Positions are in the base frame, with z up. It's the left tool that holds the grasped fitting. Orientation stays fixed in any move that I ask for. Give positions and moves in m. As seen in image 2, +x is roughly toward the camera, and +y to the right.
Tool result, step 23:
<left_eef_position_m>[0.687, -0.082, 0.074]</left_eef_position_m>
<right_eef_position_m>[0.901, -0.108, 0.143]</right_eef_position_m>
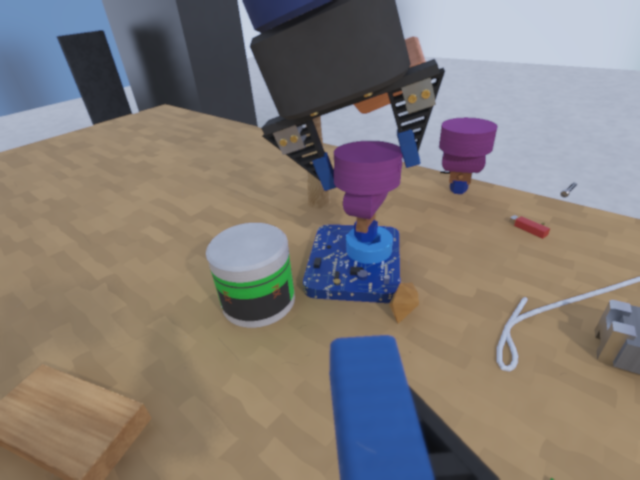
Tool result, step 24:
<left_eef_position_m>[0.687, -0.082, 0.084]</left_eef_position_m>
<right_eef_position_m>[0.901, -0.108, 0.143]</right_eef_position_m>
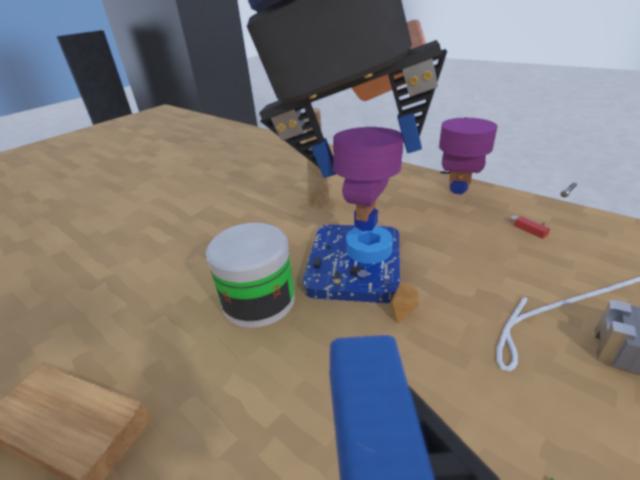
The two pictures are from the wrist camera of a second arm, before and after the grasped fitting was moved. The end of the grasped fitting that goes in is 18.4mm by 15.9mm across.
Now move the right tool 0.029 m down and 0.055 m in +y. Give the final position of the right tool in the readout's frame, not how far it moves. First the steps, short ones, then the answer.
Now at [0.901, -0.108, 0.143]
Move by [0.000, 0.055, -0.029]
x: 0.901 + 0.000 = 0.901
y: -0.108 + 0.055 = -0.053
z: 0.143 - 0.029 = 0.114
Answer: [0.901, -0.053, 0.114]
